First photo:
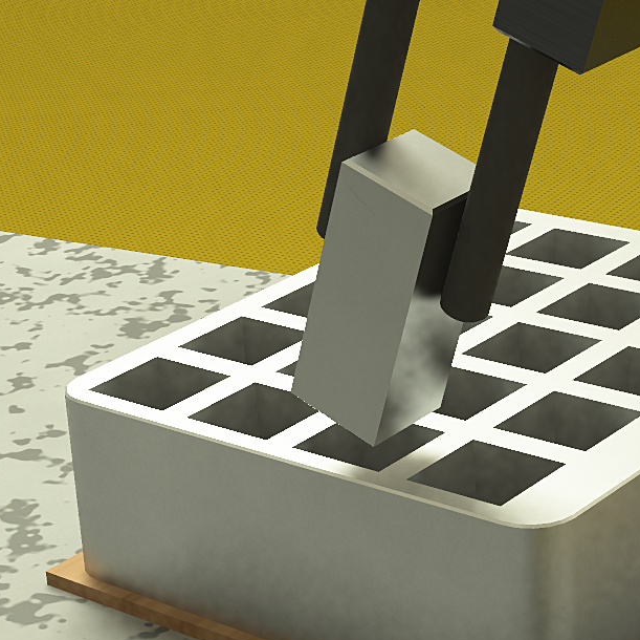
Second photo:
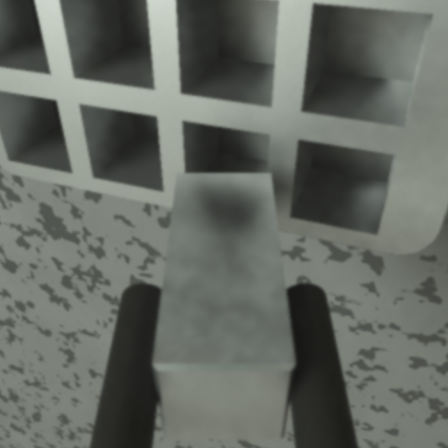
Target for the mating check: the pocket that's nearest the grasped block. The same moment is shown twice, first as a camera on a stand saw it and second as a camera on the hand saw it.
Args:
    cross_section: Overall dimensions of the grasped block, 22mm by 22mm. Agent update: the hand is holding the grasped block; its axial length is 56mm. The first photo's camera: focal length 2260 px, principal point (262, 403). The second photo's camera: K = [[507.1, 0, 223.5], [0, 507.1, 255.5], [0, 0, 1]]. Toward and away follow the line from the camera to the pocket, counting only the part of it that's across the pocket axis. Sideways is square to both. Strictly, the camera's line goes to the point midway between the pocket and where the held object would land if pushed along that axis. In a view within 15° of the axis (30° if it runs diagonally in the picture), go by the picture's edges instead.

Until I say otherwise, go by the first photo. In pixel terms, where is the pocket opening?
(368, 439)
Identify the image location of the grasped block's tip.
(365, 402)
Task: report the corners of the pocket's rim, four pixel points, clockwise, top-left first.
(291, 447), (359, 409), (446, 432), (378, 472)
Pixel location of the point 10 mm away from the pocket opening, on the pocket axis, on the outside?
(366, 395)
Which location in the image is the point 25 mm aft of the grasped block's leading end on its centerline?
(390, 301)
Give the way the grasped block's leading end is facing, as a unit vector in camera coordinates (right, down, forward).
[-0.17, 0.79, 0.59]
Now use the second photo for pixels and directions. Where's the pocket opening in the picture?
(224, 168)
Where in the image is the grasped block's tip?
(224, 209)
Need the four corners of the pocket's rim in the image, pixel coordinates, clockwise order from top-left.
(182, 120), (270, 134), (264, 212), (186, 196)
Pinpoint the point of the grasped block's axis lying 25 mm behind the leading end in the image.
(224, 279)
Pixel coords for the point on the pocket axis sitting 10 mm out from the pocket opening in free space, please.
(211, 187)
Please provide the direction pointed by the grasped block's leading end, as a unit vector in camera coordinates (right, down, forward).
[0.00, -0.66, 0.75]
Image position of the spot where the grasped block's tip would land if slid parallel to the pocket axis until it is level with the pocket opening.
(237, 186)
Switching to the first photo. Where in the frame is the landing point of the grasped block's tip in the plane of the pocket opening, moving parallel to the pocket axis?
(367, 452)
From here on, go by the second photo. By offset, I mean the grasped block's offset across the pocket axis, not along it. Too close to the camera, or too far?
Too far.
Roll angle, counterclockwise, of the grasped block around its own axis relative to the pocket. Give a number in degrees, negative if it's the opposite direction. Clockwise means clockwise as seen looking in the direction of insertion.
0
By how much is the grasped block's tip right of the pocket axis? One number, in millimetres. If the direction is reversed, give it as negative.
6
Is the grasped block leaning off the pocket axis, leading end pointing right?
No
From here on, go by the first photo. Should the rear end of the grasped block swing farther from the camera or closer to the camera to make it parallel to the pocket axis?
Farther
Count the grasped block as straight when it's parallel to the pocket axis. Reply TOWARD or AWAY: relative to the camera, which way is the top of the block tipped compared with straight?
TOWARD
